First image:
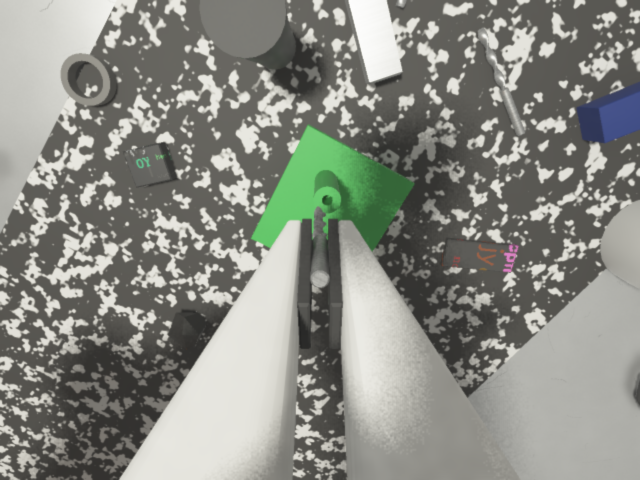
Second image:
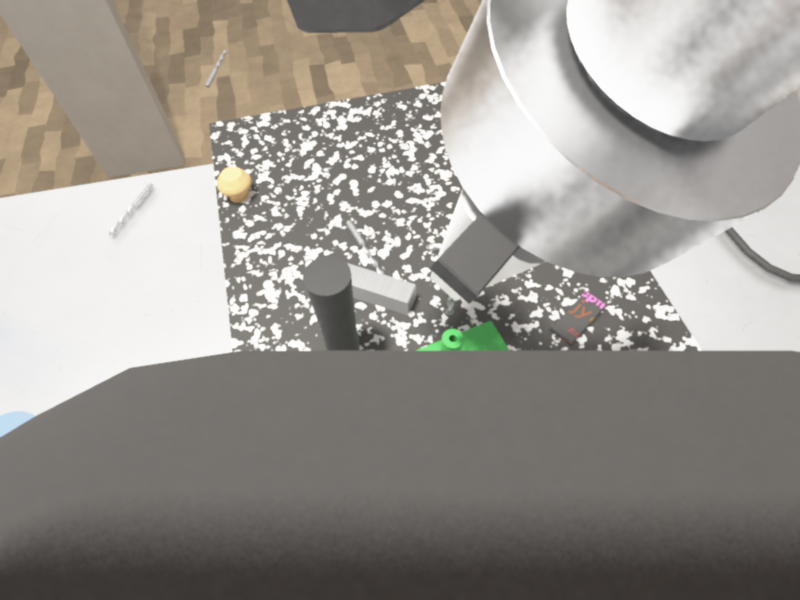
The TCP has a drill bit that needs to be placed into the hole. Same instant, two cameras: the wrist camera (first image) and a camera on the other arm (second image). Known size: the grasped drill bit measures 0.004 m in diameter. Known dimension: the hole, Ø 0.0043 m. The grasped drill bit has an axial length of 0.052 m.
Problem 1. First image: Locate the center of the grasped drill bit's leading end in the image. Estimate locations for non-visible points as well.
[319, 211]
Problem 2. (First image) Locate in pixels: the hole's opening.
[327, 200]
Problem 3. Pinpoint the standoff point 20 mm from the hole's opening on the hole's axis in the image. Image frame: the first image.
[328, 214]
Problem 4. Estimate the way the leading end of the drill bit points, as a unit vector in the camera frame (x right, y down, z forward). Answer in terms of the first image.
[0.00, -0.34, 0.94]
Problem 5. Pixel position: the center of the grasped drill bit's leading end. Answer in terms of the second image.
[448, 313]
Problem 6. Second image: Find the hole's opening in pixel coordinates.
[452, 338]
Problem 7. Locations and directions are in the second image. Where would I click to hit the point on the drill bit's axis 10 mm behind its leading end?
[450, 301]
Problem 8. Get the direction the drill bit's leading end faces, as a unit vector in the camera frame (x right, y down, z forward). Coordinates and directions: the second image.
[0.01, 0.54, 0.84]
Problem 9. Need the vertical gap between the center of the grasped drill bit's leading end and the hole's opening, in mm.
26 mm
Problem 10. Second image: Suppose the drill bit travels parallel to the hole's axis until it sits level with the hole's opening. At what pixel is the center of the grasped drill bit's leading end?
[445, 339]
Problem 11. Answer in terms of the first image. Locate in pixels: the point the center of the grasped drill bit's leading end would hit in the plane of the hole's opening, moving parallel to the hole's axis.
[319, 193]
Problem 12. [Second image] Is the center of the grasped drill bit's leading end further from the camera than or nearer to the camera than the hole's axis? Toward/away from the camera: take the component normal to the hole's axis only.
nearer
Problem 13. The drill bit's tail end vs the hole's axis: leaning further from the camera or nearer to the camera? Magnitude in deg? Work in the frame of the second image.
0 degrees
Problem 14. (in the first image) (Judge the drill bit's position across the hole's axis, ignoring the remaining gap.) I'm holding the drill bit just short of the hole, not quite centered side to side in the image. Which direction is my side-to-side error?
Leftward.
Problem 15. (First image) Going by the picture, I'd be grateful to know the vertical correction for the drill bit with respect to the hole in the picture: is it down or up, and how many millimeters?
Down, 3 mm
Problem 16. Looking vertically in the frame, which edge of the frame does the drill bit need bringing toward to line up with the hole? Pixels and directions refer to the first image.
The bottom edge
